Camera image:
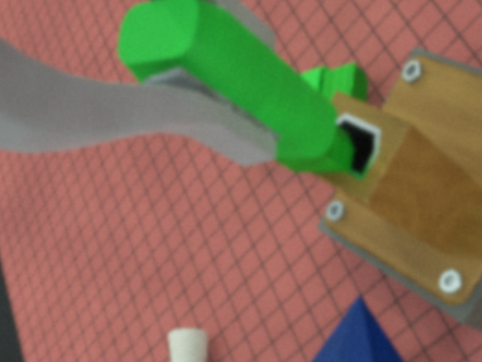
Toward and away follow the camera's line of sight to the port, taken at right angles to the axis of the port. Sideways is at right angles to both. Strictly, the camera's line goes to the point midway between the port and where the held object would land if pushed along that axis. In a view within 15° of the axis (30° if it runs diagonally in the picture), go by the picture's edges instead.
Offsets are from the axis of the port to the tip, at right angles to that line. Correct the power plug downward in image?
No
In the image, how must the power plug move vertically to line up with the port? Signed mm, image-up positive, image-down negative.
+5 mm
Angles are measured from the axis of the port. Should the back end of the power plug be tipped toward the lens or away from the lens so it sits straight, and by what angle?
Away from the lens, 7°
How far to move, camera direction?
4 mm toward the camera.
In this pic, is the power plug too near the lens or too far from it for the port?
Too far
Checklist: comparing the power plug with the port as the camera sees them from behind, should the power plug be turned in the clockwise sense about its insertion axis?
Yes
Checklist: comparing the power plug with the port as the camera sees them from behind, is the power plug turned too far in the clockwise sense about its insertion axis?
No
